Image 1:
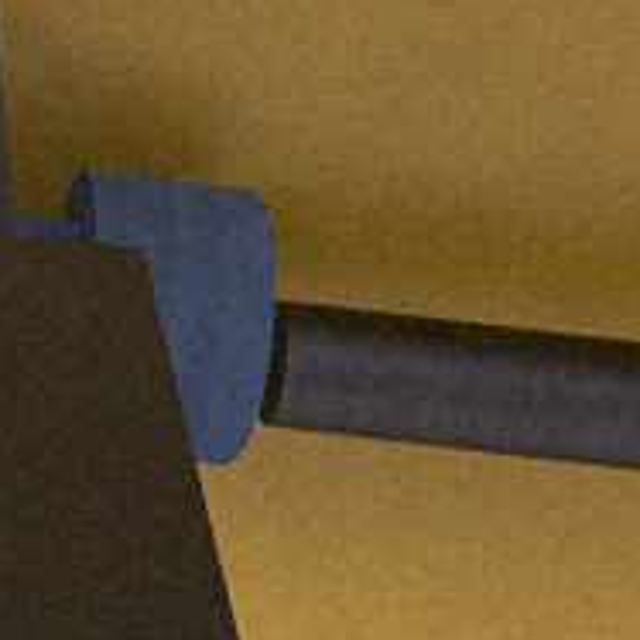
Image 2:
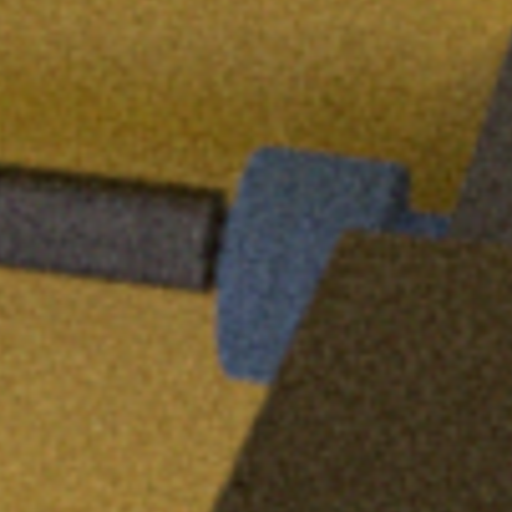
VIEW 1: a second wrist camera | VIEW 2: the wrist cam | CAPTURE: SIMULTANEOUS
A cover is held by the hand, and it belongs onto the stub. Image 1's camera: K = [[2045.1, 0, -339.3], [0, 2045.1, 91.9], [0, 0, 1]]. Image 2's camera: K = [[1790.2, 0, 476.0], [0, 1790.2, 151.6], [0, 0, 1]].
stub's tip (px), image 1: (270, 362)
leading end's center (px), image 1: (239, 327)
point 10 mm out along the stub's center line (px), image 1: (121, 345)
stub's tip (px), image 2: (216, 241)
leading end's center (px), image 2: (246, 261)
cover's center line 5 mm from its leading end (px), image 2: (307, 270)
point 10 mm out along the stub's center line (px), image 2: (340, 257)
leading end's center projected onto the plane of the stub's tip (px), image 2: (218, 257)
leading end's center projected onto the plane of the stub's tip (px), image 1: (273, 331)
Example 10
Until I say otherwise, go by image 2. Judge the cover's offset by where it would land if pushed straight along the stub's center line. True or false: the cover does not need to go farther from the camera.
True
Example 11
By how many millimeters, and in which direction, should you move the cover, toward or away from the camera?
2 mm toward the camera
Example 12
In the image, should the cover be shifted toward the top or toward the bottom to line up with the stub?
Toward the top
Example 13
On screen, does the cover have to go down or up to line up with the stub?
Up
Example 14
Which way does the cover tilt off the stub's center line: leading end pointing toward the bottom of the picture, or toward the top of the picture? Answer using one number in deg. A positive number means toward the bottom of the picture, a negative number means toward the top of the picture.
-1.1
